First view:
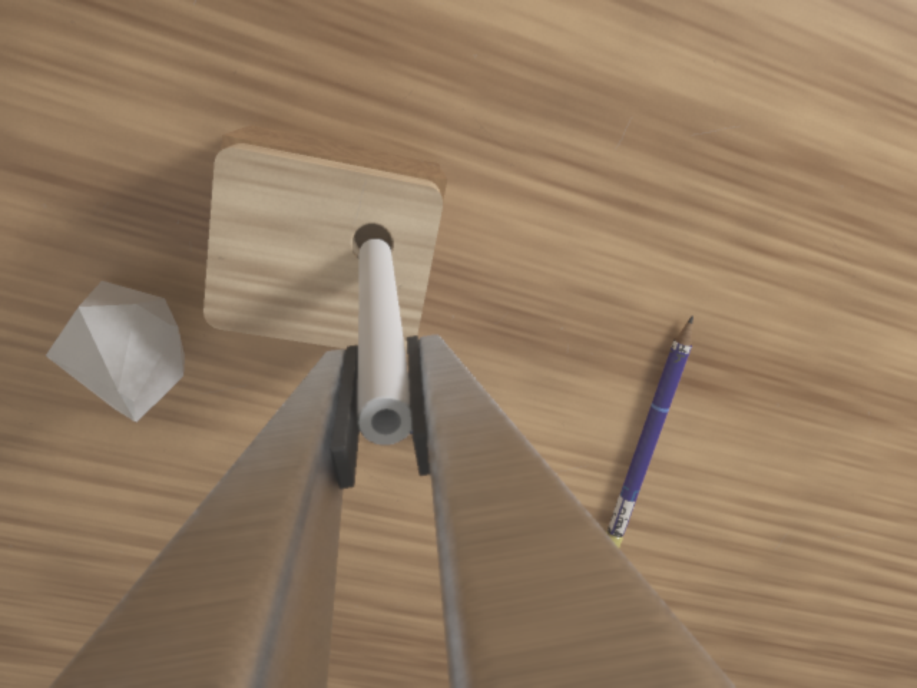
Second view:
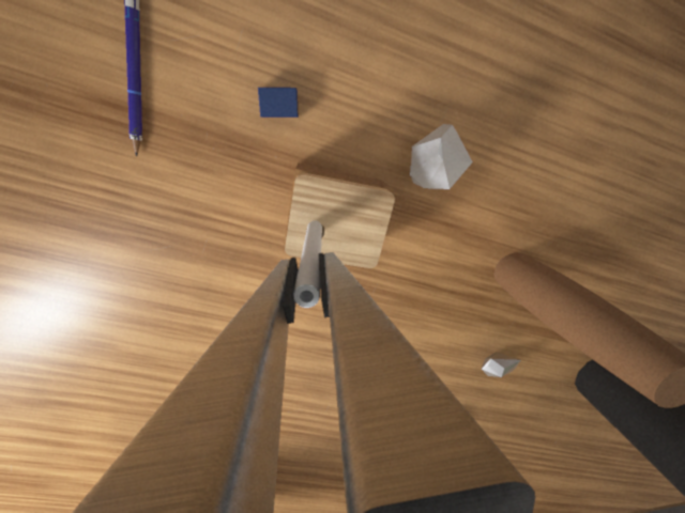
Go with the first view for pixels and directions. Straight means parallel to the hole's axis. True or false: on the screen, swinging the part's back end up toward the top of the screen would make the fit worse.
False

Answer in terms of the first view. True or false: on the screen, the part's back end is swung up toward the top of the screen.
False

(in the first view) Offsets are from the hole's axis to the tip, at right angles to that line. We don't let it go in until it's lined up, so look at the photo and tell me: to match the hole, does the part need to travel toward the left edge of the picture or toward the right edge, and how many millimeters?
Toward the left edge, 1 mm

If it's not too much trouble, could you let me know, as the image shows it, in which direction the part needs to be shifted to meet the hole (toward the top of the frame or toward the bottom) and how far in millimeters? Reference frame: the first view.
Toward the top of the frame, 3 mm

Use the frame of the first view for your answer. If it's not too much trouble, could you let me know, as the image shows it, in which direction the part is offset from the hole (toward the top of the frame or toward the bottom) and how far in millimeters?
Toward the bottom of the frame, 3 mm

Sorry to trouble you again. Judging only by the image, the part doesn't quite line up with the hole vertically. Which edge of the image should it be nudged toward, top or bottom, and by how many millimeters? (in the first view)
Top, 3 mm

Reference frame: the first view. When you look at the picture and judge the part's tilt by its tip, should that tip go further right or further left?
The tip should go further right.
